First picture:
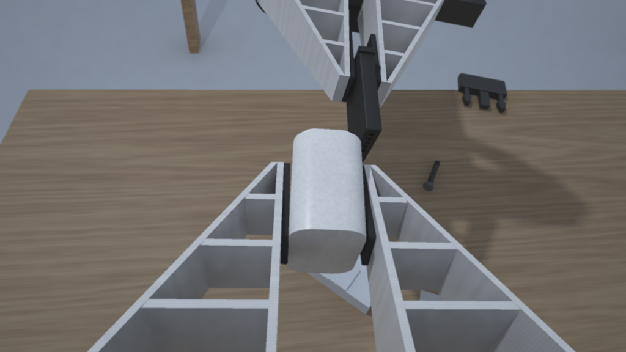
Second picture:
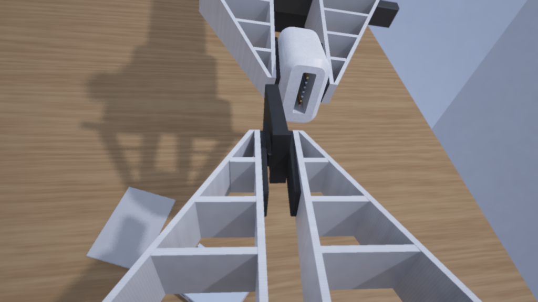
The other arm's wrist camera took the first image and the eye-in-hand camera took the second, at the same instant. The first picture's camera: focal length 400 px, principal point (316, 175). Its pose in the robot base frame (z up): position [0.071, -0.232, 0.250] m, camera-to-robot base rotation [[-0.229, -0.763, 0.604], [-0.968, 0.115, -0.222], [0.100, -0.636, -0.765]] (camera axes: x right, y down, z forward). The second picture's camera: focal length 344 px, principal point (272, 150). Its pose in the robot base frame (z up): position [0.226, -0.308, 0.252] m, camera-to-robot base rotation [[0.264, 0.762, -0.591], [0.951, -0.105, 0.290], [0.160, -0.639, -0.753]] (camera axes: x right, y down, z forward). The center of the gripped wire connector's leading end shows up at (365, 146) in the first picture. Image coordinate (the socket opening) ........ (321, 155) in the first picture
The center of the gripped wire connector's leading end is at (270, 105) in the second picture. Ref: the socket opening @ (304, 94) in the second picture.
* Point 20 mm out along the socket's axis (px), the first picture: (322, 99)
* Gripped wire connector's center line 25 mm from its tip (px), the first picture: (359, 79)
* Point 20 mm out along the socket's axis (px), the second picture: (312, 127)
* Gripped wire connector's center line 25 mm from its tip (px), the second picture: (278, 150)
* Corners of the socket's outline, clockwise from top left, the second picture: (303, 72), (316, 74), (304, 114), (292, 112)
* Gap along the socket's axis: 0.006 m
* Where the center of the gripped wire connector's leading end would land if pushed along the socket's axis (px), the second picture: (269, 96)
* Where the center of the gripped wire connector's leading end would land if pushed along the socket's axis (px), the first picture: (366, 163)
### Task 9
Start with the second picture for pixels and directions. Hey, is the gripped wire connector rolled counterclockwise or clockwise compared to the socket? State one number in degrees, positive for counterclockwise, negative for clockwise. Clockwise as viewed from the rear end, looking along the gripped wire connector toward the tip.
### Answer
7
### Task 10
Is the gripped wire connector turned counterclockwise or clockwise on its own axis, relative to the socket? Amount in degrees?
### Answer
Counterclockwise, 7 degrees
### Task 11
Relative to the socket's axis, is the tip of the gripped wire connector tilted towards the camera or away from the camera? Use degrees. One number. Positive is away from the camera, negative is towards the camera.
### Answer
2
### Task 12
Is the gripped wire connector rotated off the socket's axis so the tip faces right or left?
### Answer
Left
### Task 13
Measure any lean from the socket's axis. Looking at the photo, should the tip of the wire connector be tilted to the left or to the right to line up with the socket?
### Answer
To the right.
